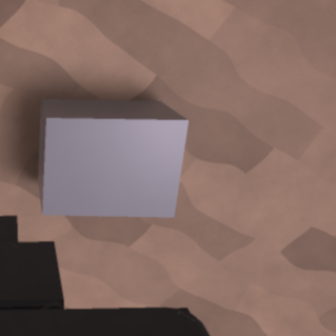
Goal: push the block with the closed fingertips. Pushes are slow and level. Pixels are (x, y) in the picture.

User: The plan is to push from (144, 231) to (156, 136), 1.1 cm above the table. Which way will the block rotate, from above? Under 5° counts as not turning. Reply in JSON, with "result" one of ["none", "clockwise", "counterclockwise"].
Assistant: {"result": "counterclockwise"}

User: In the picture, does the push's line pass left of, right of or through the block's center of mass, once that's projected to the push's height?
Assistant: Right of it

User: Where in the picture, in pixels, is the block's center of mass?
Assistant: (104, 155)

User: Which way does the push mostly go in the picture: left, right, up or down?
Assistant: up
